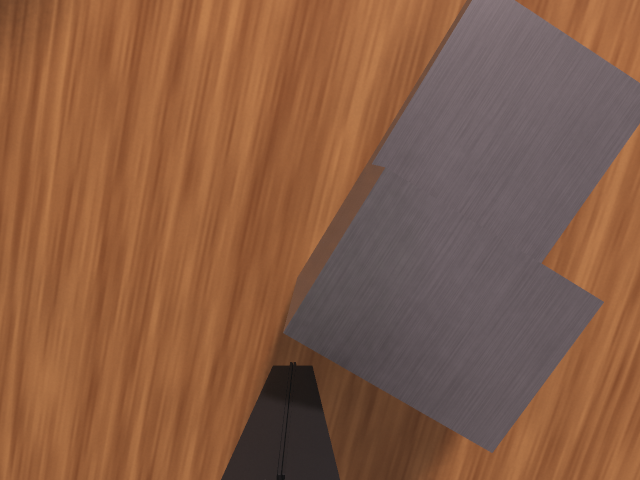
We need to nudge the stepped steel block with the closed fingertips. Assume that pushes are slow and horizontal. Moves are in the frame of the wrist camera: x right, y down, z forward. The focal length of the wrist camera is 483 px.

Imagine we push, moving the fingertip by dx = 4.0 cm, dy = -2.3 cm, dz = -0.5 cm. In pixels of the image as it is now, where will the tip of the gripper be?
[441, 305]

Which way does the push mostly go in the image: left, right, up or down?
right

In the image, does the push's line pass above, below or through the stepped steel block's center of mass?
Below it

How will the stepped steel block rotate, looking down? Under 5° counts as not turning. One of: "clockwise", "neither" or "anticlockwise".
anticlockwise

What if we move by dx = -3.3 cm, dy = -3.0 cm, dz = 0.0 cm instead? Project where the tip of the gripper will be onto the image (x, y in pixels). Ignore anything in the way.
[176, 279]
